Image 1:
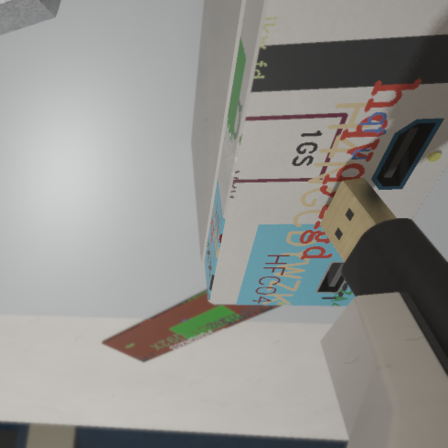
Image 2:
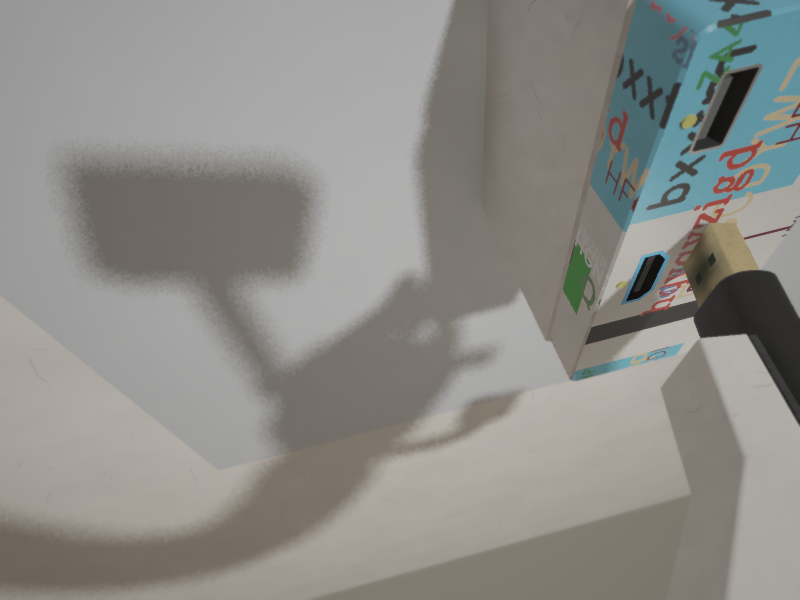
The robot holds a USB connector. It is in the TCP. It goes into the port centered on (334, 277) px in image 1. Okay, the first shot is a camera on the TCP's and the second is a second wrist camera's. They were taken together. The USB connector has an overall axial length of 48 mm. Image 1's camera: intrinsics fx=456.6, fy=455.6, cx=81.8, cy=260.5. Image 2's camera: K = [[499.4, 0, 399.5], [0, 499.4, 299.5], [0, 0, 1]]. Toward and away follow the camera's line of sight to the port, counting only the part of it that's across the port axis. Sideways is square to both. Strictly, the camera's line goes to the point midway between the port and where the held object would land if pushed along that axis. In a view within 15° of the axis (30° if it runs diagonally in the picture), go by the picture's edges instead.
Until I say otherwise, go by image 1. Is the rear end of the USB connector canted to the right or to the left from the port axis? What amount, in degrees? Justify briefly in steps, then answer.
Tip at (340, 201)
30 mm back along its center line: (437, 335)
If it were straight, that would be at (388, 338)
The difference has a component of 49.5 px to the right
At about 7.72 px/mm, that's 49.5 / 7.72 = 6.4 mm
Its rear end leans asin(6.4 / 30) = 12° that way, so its tip points to the left
So: right, 12 deg

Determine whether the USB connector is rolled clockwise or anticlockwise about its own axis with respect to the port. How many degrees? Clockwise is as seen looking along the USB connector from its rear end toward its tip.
clockwise, 3 deg

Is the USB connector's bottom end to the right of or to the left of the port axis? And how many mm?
right, 5.5 mm

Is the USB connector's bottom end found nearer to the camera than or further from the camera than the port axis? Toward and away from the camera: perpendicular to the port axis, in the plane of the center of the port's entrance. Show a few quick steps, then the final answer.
Image 1: tip at (340, 201), port at (334, 277)
Image 2: tip at (707, 245), port at (723, 112)
Let g be the gap along the axis, d the offset away from image 1's camera, and s the offset to the right in image 1
s ≈ 5.5 mm
In image 1 it looks -14.2 mm out along the axis: 0.84 g + 0.55 d - 0.01 s = -14.2
In image 2 it looks 16.2 mm out along the axis: 0.81 g - 0.55 d - 0.23 s = 16.2
Solving: g = 2.0 mm, d = -28.8 mm
So: nearer
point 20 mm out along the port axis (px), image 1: (357, 352)
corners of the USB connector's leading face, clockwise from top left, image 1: (341, 180), (364, 176), (339, 221), (318, 224)
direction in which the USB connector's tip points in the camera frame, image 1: [-0.15, -0.77, 0.62]
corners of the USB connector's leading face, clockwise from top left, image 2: (709, 222), (735, 221), (705, 265), (681, 266)
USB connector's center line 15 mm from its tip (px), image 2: (738, 312)
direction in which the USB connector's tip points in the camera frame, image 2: [0.02, -0.81, 0.58]
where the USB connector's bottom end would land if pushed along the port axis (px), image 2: (700, 237)
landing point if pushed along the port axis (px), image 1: (337, 194)
